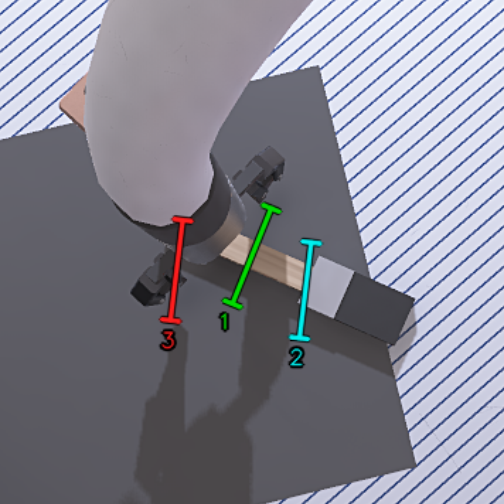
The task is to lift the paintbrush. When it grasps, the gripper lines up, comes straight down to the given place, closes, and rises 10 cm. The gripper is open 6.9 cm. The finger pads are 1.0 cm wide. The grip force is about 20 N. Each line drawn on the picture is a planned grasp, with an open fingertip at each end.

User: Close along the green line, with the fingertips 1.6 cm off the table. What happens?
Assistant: The fingers miss it, and close on air.
